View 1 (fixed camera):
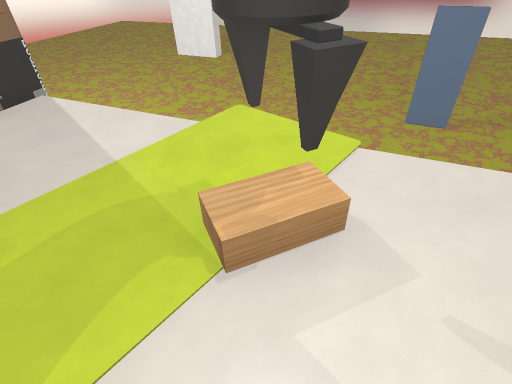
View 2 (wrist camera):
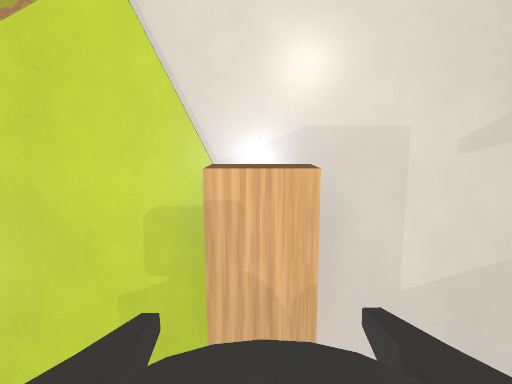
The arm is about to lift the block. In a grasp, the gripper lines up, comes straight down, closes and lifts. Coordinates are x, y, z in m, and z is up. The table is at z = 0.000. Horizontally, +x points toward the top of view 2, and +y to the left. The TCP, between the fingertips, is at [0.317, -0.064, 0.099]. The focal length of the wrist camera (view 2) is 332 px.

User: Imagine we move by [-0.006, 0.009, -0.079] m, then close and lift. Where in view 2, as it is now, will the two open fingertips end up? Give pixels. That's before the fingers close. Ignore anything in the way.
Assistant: [183, 261] and [307, 258]

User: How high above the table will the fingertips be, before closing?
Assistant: 0.021 m

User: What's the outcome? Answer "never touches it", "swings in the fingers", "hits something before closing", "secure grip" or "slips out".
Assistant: hits something before closing

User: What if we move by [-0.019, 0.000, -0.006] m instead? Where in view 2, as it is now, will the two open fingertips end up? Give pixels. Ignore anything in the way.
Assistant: [166, 355] and [354, 350]

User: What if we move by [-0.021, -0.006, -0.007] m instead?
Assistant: [182, 360] and [370, 356]
